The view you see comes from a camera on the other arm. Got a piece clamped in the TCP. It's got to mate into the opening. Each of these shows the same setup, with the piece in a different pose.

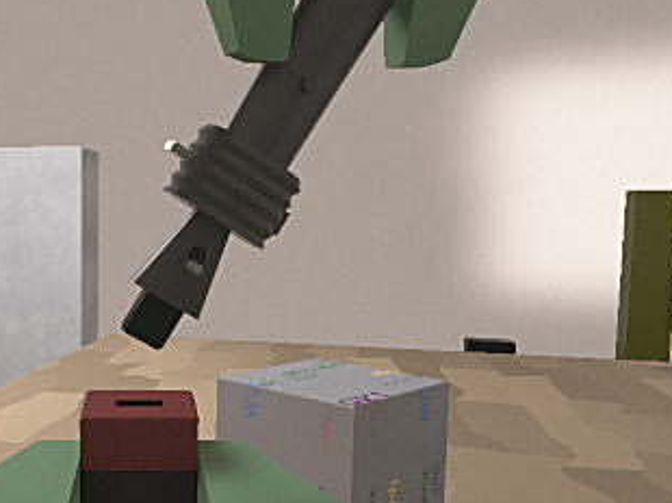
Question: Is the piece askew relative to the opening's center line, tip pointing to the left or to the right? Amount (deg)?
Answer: Left, 31 degrees
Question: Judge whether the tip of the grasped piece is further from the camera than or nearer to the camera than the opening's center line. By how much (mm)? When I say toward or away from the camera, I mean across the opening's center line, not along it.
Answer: Nearer, 2.6 mm
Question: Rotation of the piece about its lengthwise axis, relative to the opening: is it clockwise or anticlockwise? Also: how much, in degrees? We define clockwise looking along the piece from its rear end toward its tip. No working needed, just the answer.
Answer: Anticlockwise, 15 degrees
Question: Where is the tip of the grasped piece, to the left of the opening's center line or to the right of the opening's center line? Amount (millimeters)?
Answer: 0.0 mm

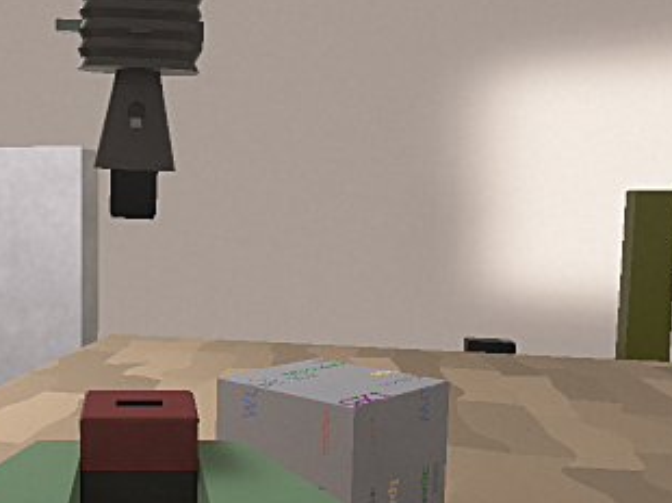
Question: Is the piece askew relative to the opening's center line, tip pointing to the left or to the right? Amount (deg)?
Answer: Left, 2 degrees
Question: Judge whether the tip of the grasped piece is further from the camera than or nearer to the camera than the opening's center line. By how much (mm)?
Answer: Nearer, 1.0 mm
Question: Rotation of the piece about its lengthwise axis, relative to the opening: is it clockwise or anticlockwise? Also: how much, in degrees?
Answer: 0 degrees
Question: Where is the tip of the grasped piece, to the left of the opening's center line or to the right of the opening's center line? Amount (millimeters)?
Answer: Left, 1.0 mm

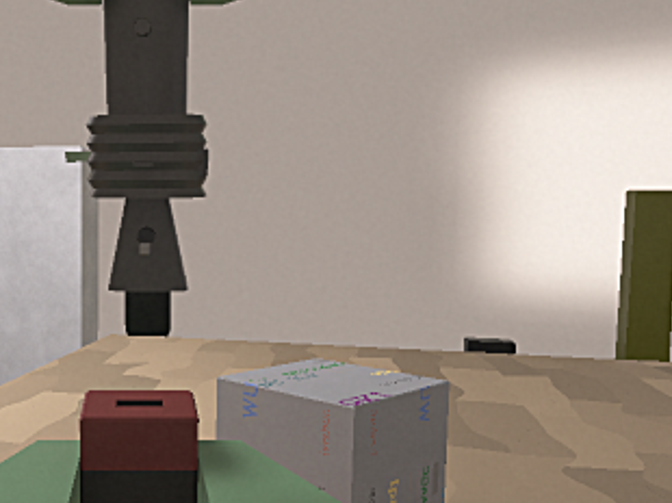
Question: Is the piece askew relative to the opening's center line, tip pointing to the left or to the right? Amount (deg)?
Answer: Right, 1 degree
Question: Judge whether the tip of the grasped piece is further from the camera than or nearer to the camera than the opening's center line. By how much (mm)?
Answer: Nearer, 1.5 mm
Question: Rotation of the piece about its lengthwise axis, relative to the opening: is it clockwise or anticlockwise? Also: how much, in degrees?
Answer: Clockwise, 7 degrees
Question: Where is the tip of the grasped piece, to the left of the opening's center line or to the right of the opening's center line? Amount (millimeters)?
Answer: Right, 1.3 mm

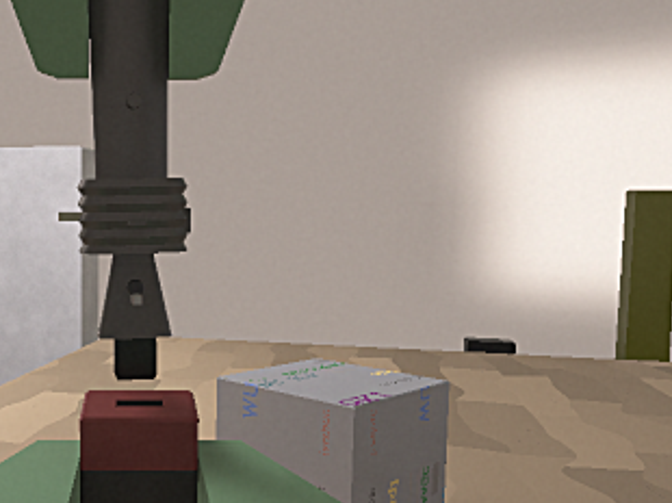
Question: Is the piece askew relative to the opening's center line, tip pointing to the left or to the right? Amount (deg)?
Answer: Right, 1 degree
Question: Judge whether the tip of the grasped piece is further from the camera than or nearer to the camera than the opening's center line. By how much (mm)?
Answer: Further, 5.4 mm
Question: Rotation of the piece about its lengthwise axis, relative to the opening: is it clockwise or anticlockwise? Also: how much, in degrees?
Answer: Anticlockwise, 7 degrees
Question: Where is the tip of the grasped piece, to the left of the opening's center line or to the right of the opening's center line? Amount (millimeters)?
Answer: Left, 0.5 mm

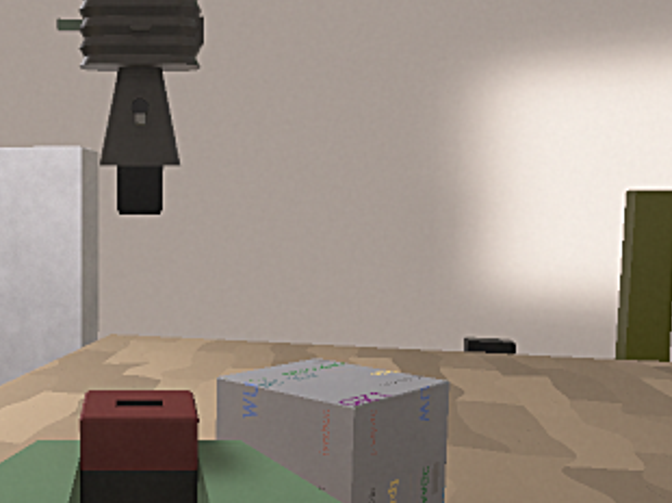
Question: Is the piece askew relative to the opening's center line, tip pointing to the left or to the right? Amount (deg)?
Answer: 0 degrees
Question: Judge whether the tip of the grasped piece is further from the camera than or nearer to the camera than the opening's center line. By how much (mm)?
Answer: 0.0 mm
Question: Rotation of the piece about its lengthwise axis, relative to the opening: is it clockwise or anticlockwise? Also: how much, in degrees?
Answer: 0 degrees
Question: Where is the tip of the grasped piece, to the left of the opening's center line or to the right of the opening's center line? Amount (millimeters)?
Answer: 0.0 mm

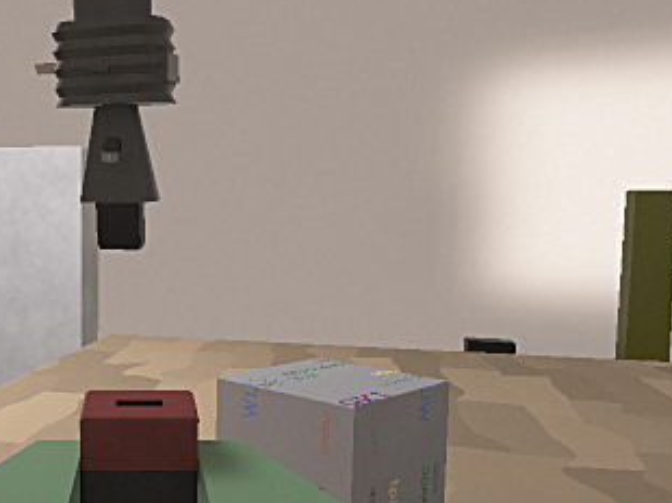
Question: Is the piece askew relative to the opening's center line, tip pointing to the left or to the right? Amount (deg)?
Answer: Right, 2 degrees
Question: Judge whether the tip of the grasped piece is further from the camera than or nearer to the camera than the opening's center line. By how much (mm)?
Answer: Nearer, 0.2 mm
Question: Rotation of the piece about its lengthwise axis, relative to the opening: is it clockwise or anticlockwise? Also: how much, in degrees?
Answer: Clockwise, 18 degrees
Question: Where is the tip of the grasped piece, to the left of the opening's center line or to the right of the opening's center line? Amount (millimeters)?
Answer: Left, 2.4 mm

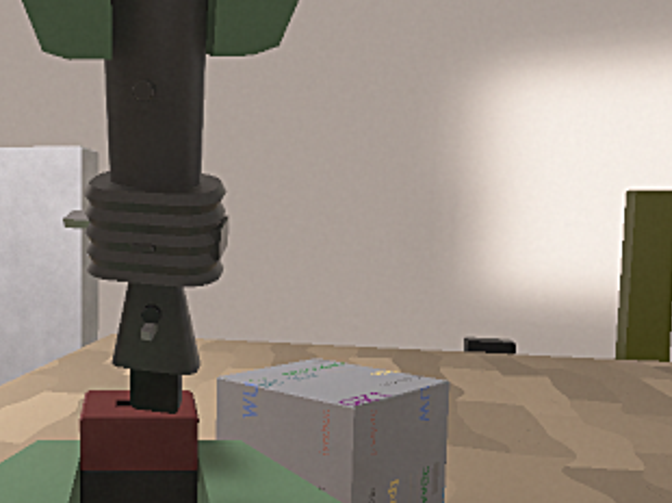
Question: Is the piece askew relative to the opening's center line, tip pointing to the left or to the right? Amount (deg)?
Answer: Right, 1 degree
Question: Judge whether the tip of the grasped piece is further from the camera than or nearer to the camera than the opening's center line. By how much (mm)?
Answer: Nearer, 11.2 mm
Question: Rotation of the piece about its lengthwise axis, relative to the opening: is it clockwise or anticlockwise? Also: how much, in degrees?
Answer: Clockwise, 15 degrees
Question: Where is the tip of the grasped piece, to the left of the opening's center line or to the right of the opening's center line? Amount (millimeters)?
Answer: Right, 2.3 mm

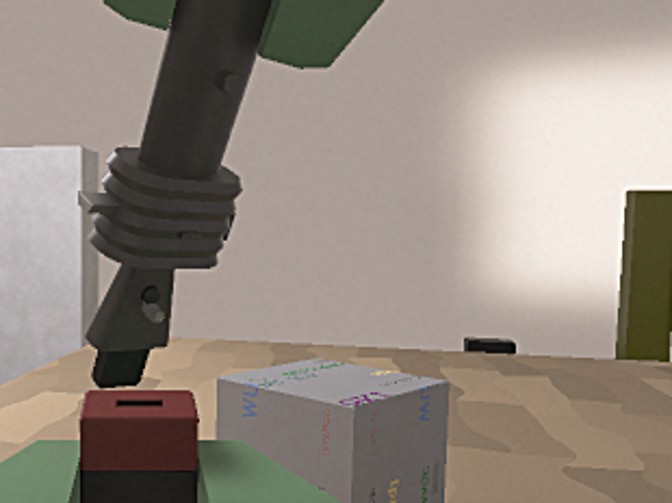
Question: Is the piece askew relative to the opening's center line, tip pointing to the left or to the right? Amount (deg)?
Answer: Left, 14 degrees
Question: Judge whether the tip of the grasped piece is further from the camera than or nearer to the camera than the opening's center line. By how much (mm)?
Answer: Nearer, 10.5 mm
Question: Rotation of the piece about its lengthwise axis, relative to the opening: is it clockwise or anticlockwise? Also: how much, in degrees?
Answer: Anticlockwise, 32 degrees
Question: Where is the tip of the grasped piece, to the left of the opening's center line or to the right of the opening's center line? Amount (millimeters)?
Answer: Left, 3.3 mm
